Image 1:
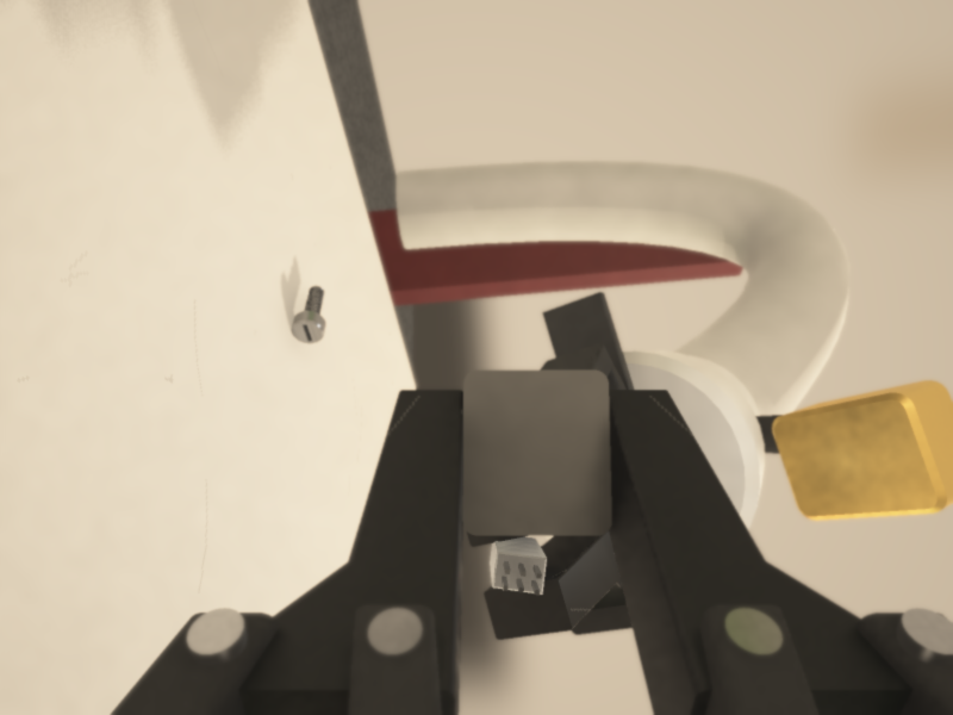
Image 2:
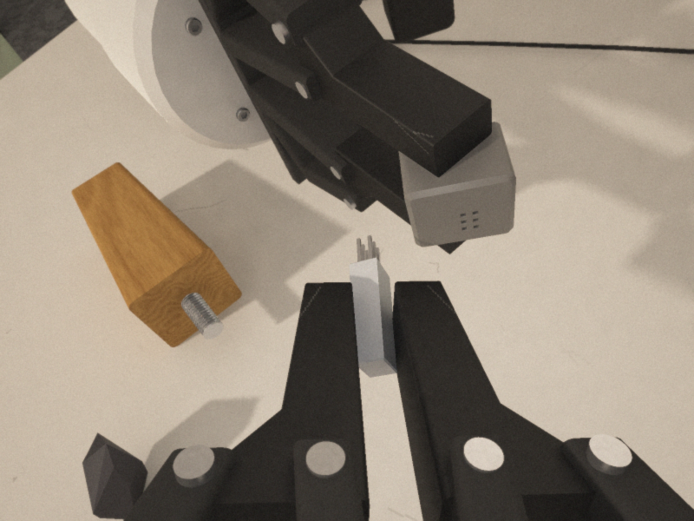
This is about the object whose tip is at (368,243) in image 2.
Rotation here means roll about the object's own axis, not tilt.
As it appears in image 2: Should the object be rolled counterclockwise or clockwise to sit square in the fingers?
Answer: clockwise
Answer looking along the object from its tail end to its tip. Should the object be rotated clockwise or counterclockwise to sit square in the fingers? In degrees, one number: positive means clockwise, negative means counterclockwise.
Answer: 24
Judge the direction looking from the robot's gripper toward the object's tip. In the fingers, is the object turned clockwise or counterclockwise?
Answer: counterclockwise
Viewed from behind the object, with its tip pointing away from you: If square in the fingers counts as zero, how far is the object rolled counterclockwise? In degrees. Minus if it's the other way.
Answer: 24
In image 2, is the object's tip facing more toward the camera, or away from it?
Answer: away
